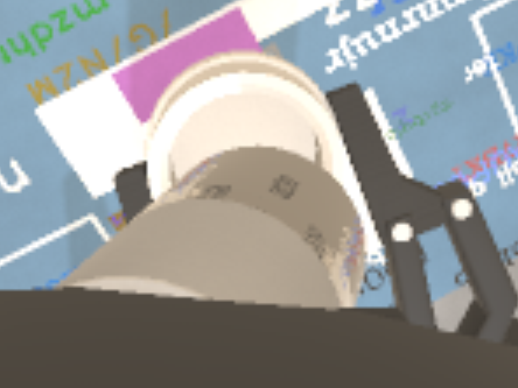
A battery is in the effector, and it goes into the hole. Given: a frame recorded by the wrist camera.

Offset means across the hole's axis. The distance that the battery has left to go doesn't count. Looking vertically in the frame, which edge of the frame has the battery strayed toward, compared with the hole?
The top edge
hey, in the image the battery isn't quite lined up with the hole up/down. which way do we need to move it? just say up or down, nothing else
down
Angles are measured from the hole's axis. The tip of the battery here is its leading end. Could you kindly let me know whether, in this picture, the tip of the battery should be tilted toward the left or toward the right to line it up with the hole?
The tip should be tilted toward the left.
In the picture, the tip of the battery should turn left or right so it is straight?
left
